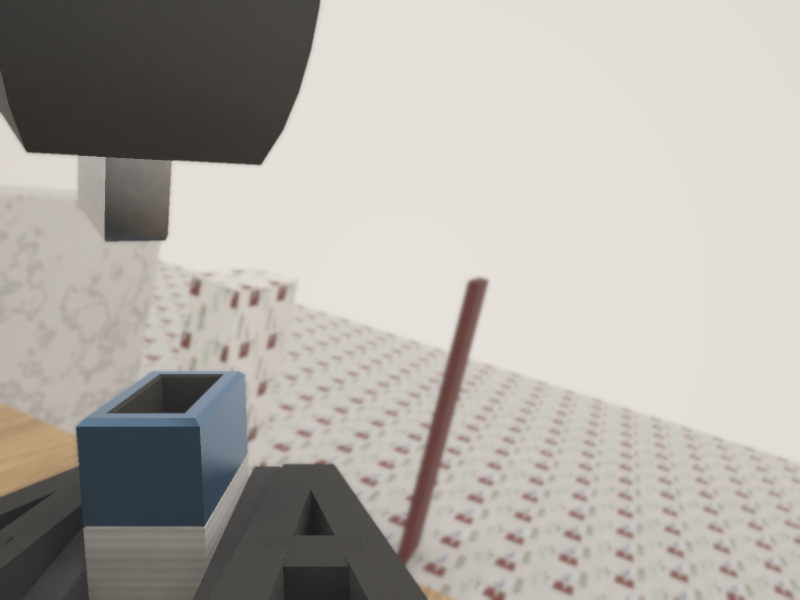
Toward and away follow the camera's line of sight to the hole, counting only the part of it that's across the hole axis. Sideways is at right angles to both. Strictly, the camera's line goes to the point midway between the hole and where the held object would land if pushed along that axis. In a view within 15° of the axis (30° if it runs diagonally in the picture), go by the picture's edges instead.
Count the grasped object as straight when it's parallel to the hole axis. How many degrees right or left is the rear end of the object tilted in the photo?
5° right.
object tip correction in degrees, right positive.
5
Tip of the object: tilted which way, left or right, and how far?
5° to the left
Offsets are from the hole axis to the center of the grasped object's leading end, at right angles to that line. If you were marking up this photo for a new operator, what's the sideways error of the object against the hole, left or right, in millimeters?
Left, 3 mm
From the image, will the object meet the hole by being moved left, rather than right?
No
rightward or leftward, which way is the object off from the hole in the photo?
leftward
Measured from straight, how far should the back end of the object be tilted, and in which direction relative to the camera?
15°, away from the camera
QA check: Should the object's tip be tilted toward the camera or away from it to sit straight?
The tip should be tilted 15° toward the camera.
